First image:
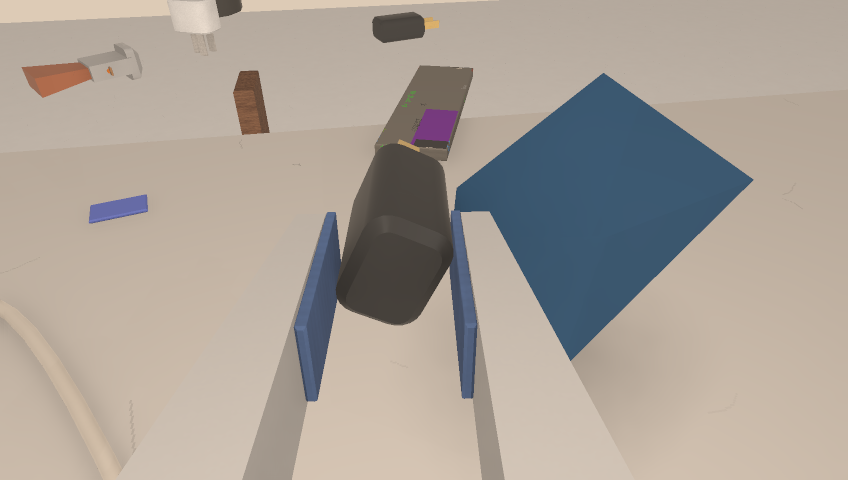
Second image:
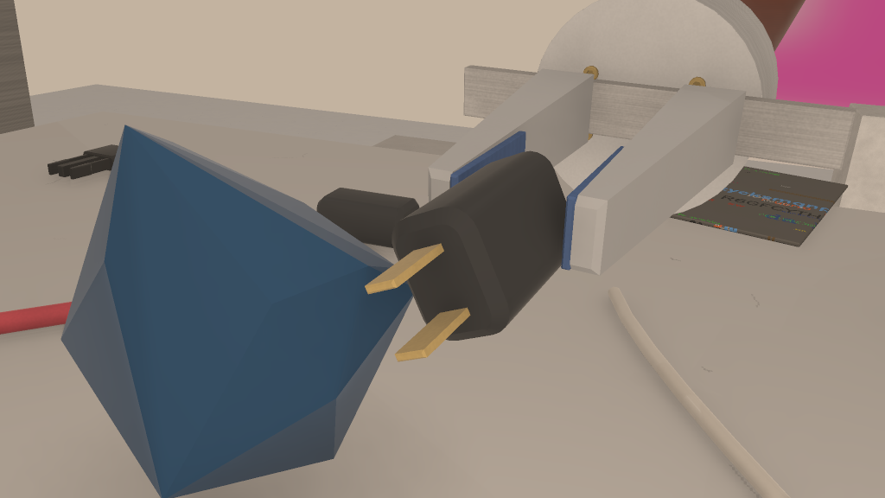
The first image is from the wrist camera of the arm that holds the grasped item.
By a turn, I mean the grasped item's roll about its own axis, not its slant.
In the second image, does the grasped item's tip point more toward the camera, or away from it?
toward

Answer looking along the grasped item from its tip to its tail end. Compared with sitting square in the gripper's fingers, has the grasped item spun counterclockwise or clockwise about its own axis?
counterclockwise

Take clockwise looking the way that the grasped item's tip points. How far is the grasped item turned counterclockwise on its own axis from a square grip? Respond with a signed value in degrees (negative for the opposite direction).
-26

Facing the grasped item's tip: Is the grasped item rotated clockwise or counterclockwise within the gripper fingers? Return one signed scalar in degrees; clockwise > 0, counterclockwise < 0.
-26

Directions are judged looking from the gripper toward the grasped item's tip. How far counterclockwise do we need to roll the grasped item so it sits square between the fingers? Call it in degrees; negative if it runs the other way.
26
